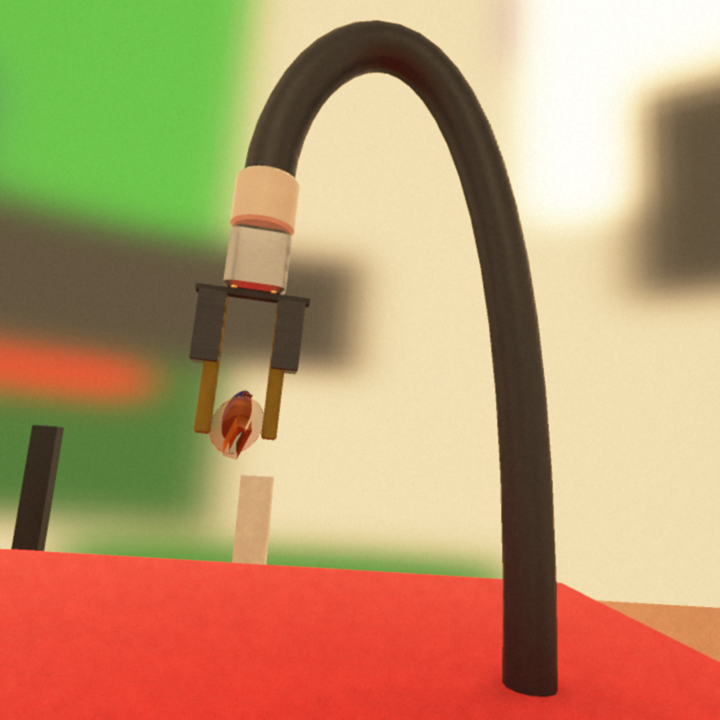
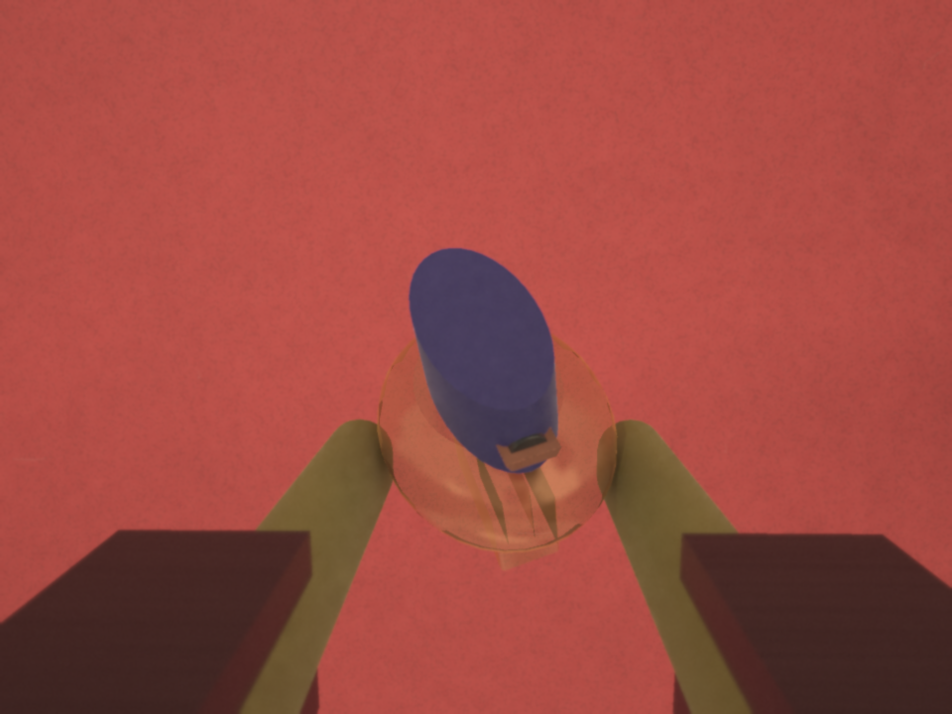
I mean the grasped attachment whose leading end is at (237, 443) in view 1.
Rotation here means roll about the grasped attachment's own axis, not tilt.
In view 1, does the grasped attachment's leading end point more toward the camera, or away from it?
Toward
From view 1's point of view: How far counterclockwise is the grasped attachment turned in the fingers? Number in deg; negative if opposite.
-19
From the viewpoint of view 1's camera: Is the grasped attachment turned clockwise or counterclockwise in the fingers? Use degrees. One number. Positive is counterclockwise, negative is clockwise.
-19
